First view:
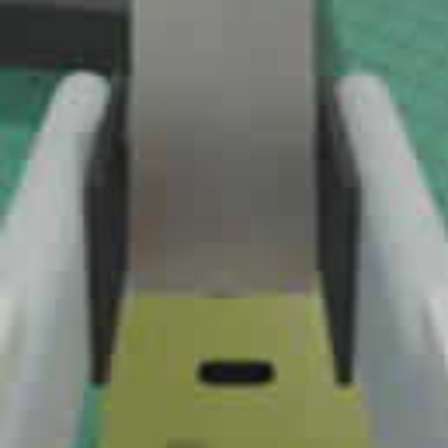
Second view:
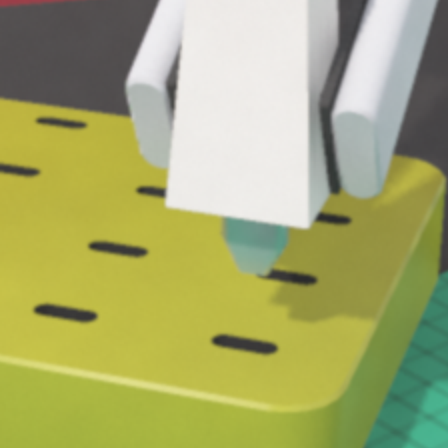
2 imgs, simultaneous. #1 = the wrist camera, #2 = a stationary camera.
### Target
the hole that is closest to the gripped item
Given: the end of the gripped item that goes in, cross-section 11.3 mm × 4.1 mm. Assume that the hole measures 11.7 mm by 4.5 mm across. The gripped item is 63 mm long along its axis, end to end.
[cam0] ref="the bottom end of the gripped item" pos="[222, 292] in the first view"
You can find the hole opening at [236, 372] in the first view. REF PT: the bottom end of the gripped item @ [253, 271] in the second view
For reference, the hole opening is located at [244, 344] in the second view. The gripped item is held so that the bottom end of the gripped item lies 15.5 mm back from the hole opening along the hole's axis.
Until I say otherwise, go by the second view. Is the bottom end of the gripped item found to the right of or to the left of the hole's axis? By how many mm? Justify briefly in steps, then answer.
Leading end at [253, 271], hole at [244, 344]
Gap along the axis ≈ 15.5 mm
Pushed straight in, it lands at [250, 355]
Its miss has a component of 6.5 px right
Scale that way ≈ 6.02 px/mm
Offset = 6.5 / 6.02 = 1.1 mm
So: right, 1.1 mm
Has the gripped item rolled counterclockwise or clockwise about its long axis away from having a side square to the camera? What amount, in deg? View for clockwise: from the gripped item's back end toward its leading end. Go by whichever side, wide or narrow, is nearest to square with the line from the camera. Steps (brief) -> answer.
Across its leading end, its midline runs from [238, 269] to [268, 273]
Square to the camera, that would run from [237, 271] to [269, 272]
So it's rolled about 16° clockwise
So: clockwise, 16 degrees
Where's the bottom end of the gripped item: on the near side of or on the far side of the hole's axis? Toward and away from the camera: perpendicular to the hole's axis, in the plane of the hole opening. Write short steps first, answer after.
The second view: leading end at [253, 271], hole at [244, 344]
The first view: leading end at [222, 292], hole at [236, 372]
Let g be the gap along the axis, d the offset away from the second view's camera, and s the offset to the right in the second view
s ≈ 1.1 mm
In the second view it looks 11.8 mm out along the axis: 0.87 g + 0.5 d = 11.8
In the first view it looks 10.8 mm out along the axis: 0.53 g - 0.81 d - 0.25 s = 10.8
Solving: g = 15.6 mm, d = -3.5 mm
So: near side
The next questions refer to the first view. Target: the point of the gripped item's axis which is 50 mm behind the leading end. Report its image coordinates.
[222, 13]
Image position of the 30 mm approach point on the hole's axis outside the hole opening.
[238, 244]
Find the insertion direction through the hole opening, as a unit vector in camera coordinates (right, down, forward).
[0.00, 0.65, 0.76]
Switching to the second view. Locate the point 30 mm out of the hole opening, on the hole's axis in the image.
[249, 181]
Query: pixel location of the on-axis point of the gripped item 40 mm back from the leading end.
[261, 39]
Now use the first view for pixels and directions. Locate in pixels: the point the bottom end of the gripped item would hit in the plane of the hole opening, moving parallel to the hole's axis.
[222, 354]
